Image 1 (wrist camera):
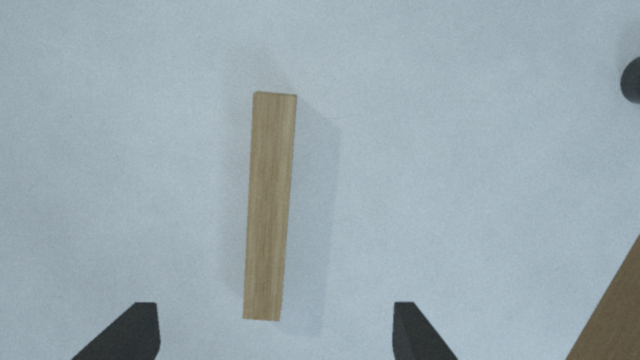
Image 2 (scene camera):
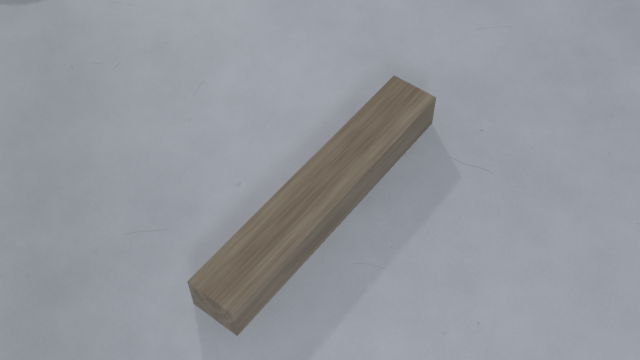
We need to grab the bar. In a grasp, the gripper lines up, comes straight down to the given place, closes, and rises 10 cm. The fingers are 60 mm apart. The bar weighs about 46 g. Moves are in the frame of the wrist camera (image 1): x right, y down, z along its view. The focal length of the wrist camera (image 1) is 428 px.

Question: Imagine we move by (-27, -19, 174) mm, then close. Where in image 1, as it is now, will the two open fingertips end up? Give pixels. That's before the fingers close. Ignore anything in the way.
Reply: (217, 206) and (307, 206)

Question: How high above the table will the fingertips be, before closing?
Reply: 7 mm

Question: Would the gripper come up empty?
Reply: No

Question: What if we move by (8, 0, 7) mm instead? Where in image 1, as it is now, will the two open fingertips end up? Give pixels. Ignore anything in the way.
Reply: (197, 313) and (416, 313)

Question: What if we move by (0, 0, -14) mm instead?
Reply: (135, 341) and (403, 340)
